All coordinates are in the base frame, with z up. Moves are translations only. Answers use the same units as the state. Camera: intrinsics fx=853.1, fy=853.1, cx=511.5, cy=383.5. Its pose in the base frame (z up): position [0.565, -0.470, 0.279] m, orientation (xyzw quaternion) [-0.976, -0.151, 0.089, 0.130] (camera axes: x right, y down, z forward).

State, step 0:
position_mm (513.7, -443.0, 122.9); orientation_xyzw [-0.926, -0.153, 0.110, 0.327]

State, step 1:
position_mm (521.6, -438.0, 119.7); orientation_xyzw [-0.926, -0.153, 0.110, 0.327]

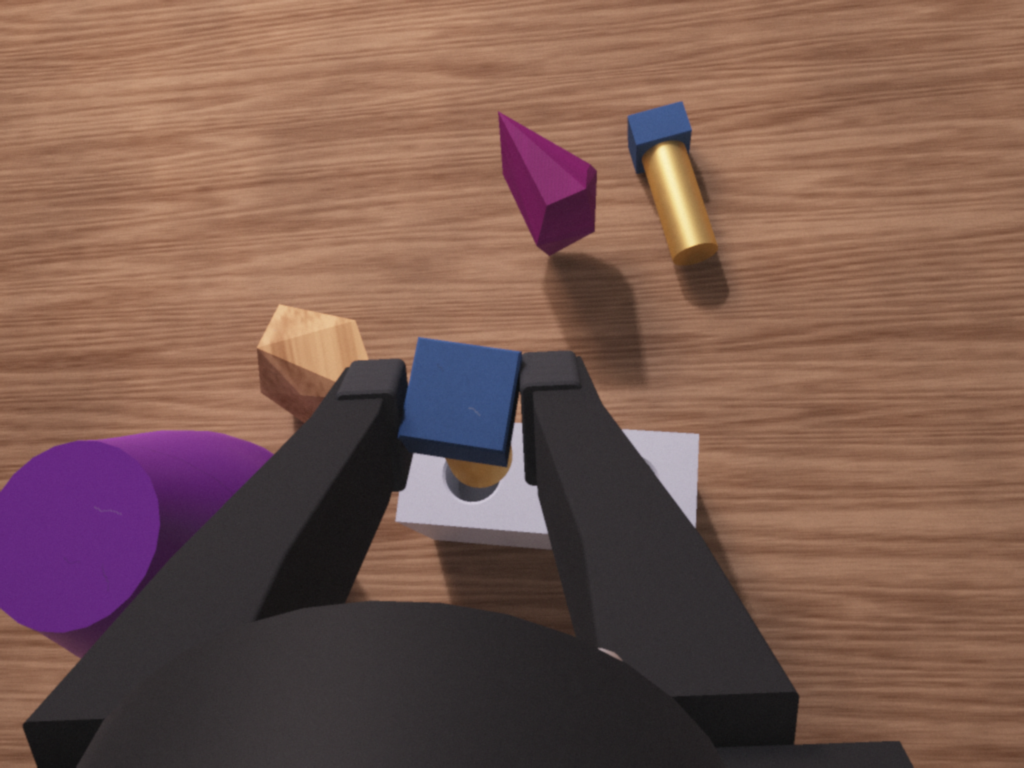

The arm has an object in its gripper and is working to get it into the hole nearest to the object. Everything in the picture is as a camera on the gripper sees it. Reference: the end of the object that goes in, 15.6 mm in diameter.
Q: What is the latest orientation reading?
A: [-0.926, -0.153, 0.110, 0.327]

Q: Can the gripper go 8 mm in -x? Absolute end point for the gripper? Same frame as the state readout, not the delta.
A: (513.6, -438.0, 119.7)

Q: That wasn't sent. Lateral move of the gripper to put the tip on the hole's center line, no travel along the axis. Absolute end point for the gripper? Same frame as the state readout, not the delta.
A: (513.4, -438.7, 119.7)
